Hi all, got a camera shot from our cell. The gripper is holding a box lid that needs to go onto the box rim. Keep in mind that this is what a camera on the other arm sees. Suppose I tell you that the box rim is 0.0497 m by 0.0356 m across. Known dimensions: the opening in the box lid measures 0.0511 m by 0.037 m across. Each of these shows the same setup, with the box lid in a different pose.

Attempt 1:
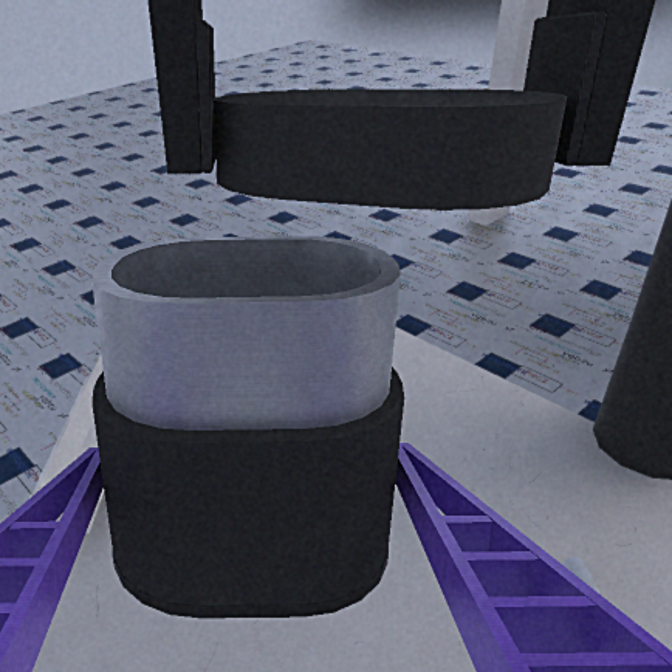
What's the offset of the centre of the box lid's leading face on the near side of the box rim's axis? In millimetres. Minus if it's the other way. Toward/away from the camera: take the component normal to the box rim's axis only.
-11.9
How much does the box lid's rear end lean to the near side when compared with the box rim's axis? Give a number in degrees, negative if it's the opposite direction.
0.0
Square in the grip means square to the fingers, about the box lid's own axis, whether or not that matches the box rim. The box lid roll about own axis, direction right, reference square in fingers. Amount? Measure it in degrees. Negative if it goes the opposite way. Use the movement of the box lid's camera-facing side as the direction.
-24.8
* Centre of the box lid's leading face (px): [374, 180]
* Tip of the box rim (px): [245, 264]
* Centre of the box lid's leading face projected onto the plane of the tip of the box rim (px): [369, 246]

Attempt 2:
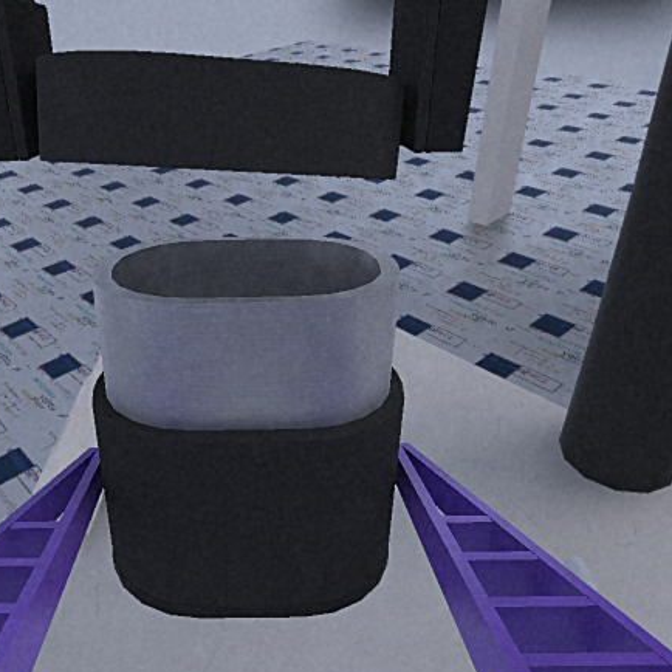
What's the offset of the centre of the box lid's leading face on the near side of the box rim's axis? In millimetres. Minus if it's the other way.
-2.4
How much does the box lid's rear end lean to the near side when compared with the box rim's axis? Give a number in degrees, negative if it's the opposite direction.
-9.1
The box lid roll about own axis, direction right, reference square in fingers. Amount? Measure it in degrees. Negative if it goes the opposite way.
9.2
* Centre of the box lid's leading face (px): [219, 170]
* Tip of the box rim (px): [245, 264]
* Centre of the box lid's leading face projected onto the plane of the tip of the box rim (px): [222, 260]

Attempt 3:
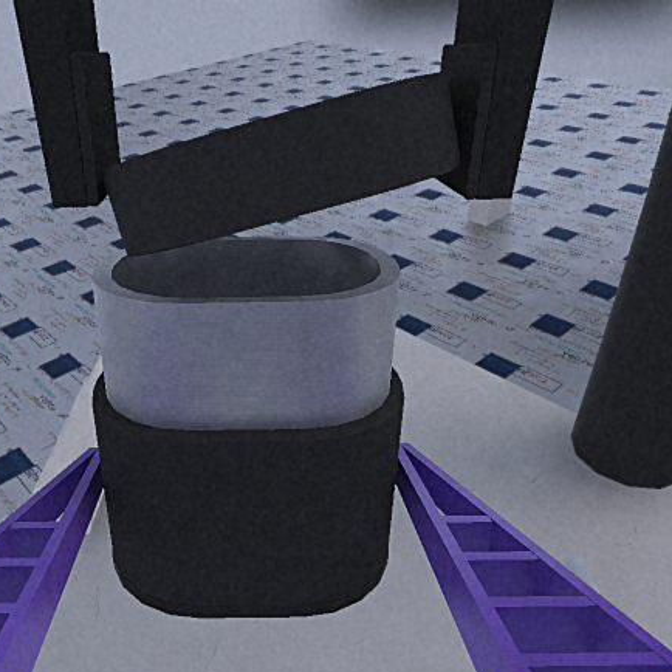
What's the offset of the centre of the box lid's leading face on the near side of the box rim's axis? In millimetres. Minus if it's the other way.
-4.1
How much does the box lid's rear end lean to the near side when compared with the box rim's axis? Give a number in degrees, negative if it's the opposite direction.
-9.6
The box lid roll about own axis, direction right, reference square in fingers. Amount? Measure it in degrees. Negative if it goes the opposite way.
-1.2
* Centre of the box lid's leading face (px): [287, 210]
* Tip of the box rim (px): [245, 264]
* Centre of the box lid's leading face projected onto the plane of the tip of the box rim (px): [287, 257]

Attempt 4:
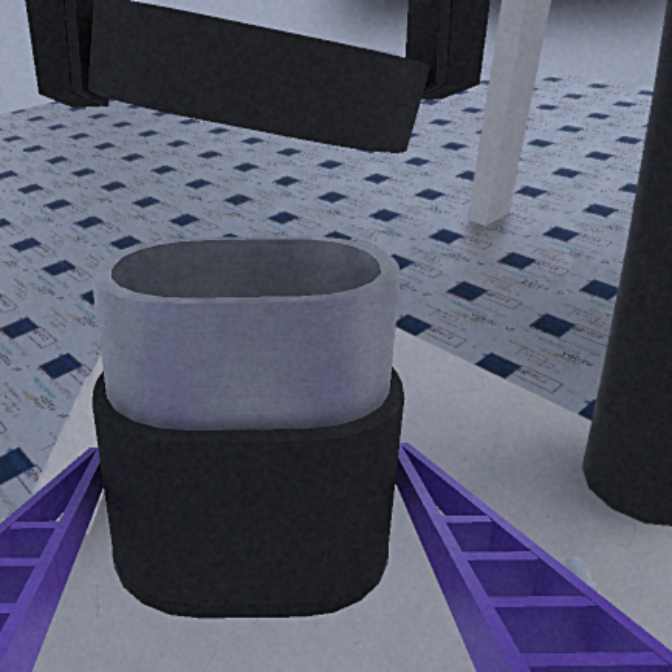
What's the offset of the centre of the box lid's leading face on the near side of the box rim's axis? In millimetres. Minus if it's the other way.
-16.3
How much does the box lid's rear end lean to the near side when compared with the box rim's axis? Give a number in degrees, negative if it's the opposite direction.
-0.5
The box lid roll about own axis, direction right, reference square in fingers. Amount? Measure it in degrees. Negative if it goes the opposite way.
0.0
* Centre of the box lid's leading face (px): [249, 117]
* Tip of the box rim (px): [245, 264]
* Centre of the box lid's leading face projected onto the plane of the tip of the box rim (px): [251, 238]

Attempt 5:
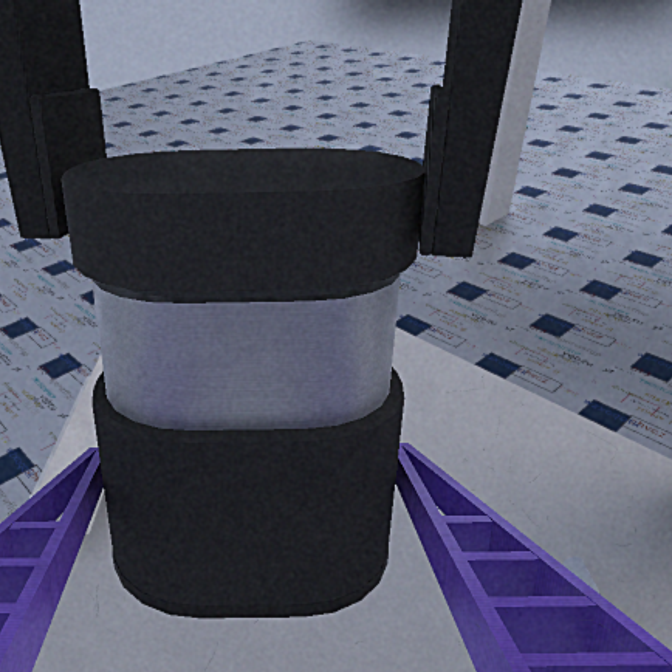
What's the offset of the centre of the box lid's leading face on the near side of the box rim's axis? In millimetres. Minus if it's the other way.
-0.4
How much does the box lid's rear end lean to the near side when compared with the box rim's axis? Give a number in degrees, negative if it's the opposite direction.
0.0
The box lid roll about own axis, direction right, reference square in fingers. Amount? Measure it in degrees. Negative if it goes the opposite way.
12.9
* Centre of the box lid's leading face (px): [244, 250]
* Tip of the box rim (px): [245, 264]
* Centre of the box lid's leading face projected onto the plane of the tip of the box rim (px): [244, 263]

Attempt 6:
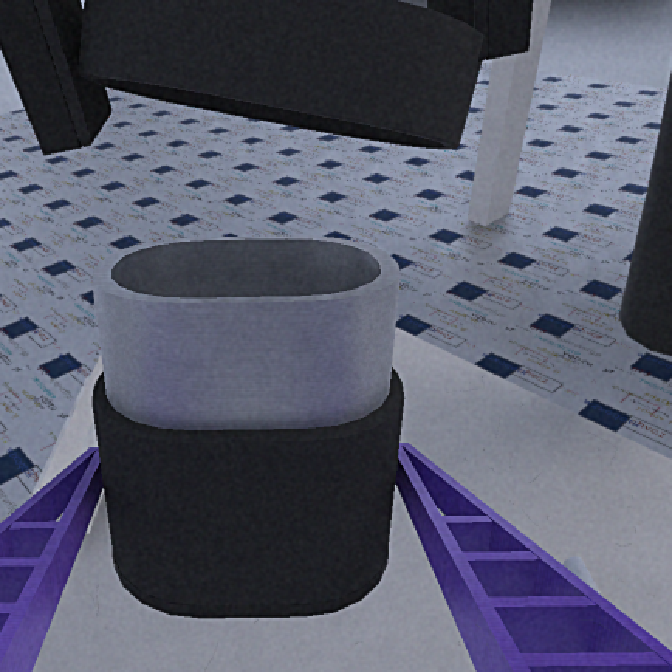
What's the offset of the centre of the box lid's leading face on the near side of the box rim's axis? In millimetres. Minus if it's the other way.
1.6
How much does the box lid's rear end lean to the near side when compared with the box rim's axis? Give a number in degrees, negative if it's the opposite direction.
-7.9
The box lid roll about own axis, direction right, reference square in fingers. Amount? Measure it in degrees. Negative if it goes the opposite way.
2.7
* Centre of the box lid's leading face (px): [269, 115]
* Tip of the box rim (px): [245, 264]
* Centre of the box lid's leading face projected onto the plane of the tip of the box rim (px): [269, 267]
